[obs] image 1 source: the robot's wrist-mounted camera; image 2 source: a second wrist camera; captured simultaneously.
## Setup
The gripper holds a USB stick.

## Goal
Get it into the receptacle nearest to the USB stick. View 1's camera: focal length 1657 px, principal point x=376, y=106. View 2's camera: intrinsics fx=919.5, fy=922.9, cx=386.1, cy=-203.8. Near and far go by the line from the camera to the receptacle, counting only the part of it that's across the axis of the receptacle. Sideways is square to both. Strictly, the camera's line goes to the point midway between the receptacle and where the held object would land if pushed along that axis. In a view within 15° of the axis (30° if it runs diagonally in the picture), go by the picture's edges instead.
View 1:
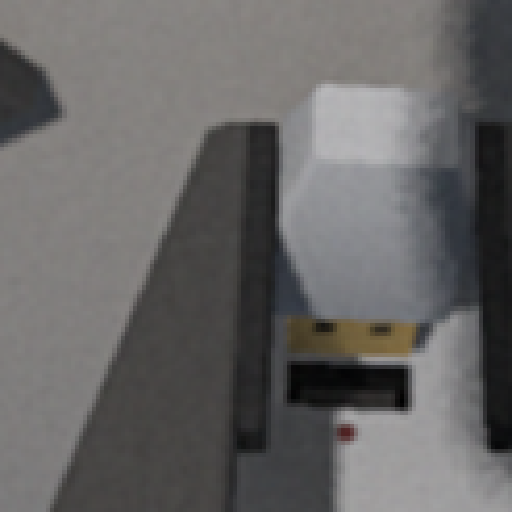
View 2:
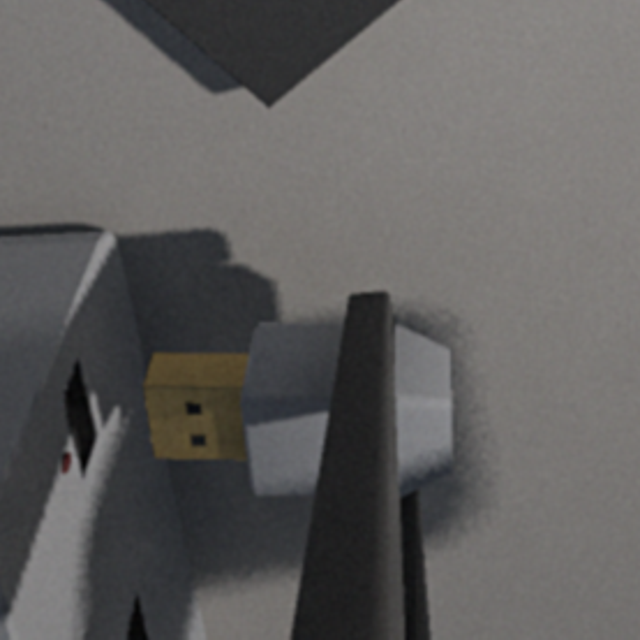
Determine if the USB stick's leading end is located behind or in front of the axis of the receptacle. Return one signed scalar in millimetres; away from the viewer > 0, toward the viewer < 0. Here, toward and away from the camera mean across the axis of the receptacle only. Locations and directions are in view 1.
1

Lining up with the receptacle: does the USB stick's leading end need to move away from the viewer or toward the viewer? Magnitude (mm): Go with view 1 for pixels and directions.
toward, 1 mm

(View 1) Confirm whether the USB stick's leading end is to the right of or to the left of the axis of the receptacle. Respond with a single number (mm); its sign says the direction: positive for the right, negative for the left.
0

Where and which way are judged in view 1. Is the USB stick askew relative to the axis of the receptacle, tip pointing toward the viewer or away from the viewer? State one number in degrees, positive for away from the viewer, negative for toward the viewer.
1

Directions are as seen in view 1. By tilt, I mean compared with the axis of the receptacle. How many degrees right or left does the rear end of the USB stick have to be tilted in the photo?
3° left.

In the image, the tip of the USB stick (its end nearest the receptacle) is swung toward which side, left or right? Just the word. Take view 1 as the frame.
left
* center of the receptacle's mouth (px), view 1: x=348, y=385
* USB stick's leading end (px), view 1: x=348, y=335
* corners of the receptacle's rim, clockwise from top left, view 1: x=288, y=360, x=410, y=366, x=409, y=411, x=285, y=405
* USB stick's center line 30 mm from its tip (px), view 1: x=379, y=163
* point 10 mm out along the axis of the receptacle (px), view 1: x=351, y=336
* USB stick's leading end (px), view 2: x=153, y=405
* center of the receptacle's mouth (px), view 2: x=80, y=417
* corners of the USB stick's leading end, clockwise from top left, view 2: x=152, y=351, x=163, y=422, x=153, y=459, x=141, y=387
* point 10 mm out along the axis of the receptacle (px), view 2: x=163, y=414
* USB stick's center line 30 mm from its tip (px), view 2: x=404, y=409
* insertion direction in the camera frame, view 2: [-1.00, 0.07, 0.05]
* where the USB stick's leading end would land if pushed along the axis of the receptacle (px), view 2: x=82, y=408
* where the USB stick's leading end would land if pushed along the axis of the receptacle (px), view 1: x=346, y=376

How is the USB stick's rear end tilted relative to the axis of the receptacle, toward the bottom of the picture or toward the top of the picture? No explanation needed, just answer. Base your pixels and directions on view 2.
down
